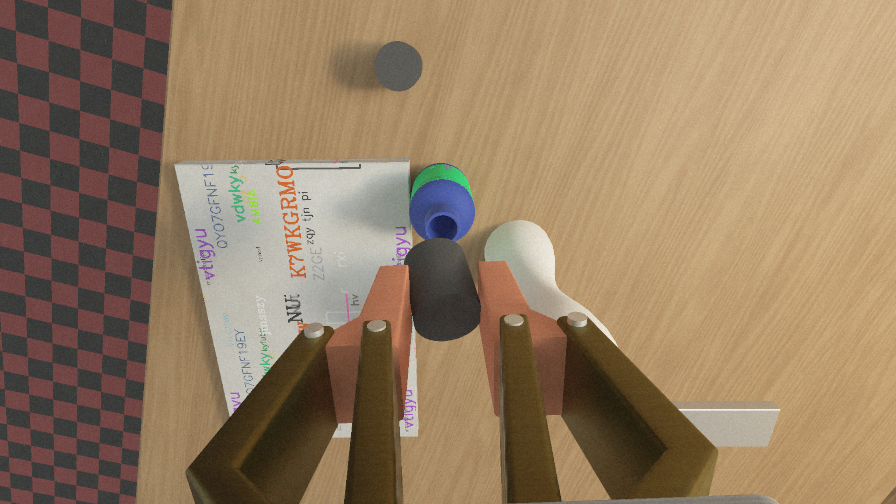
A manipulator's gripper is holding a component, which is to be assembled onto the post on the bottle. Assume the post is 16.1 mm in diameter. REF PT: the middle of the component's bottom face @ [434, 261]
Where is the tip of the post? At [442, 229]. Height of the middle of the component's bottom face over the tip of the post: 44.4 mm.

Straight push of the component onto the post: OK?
No. Tilt the component's rear end 9° left and 19° towards the camera, pivoting on its leading end. Shift the component 3.6 mm right and 3.8 mm away from the camera. Then guide it straight on.
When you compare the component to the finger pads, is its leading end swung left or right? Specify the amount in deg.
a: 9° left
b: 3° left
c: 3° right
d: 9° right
a
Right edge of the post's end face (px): [460, 228]
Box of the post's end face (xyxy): [424, 212, 460, 245]
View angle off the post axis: 20°
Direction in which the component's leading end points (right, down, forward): [-0.17, -0.65, 0.74]
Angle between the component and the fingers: 21°
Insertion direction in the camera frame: [-0.01, -0.37, 0.93]
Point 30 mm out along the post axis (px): [444, 255]
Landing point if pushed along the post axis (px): [434, 221]
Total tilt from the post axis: 21°
